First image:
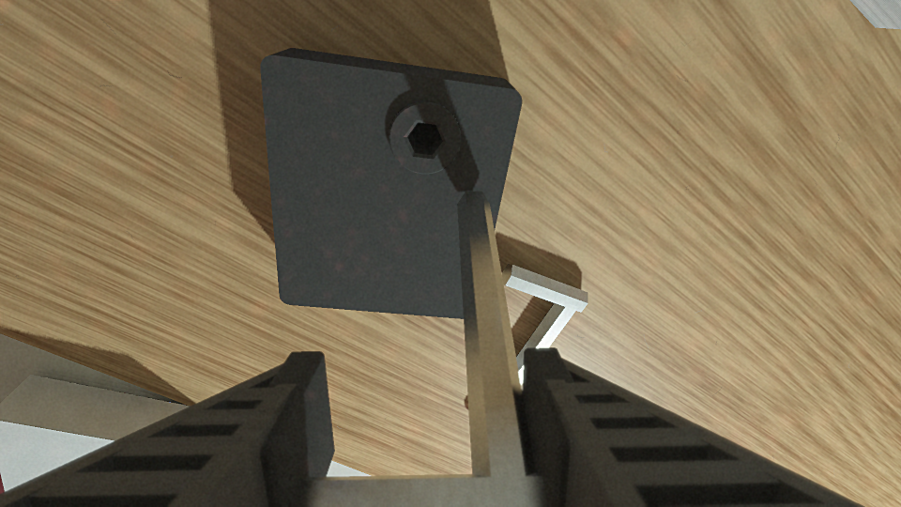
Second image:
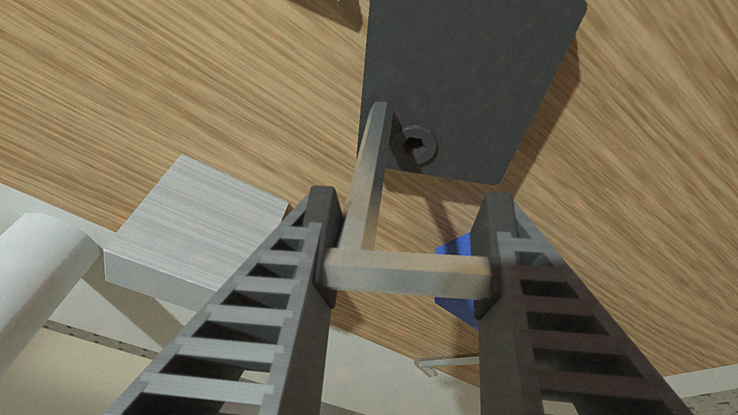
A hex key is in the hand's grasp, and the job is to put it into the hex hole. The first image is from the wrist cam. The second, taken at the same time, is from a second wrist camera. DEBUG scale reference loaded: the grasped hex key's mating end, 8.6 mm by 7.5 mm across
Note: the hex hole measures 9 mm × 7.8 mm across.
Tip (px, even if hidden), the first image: (473,202)
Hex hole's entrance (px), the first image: (425,140)
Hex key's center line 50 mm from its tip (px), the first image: (490,351)
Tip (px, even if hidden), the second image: (381,111)
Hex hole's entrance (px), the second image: (413,147)
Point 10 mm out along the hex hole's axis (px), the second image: (412,163)
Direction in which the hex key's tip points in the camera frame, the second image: [0.11, -0.63, 0.77]
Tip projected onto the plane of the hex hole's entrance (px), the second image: (382,108)
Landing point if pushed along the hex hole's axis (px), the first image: (472,200)

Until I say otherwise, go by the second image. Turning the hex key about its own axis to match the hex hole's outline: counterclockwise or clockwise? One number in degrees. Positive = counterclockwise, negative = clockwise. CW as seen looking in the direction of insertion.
-8

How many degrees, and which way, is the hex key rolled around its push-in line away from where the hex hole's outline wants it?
8° counterclockwise.

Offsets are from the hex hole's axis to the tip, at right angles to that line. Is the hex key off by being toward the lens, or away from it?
Toward the lens, 15.2 mm.

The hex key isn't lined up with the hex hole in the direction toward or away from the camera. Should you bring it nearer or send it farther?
Farther

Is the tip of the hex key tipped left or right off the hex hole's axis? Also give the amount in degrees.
Left, 1 deg

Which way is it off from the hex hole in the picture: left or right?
Left

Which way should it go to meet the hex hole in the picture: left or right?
Right

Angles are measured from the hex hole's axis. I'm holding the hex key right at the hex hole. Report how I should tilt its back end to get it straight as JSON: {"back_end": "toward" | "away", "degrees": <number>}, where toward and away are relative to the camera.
{"back_end": "away", "degrees": 7}

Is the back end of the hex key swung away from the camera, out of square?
No
